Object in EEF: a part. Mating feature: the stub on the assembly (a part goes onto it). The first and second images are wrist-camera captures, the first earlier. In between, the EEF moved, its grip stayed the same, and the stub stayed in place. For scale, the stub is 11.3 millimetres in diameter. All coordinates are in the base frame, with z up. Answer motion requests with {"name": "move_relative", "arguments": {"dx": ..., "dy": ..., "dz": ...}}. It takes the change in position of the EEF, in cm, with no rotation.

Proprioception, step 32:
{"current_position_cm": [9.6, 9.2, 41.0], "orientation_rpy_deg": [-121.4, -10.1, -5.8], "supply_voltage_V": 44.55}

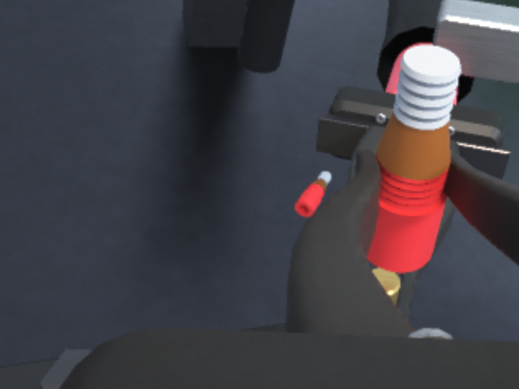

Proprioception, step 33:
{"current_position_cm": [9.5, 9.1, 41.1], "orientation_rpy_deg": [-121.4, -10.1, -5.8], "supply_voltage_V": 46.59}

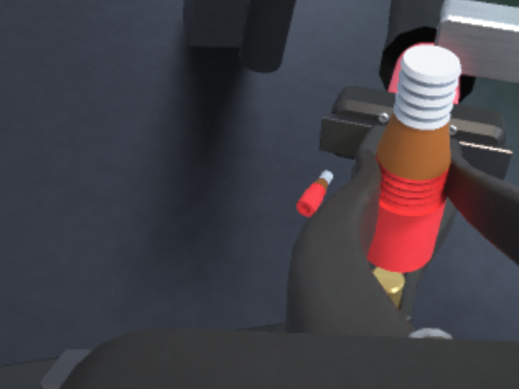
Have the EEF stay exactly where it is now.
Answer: {"name": "move_relative", "arguments": {"dx": 0.0, "dy": 0.0, "dz": 0.0}}
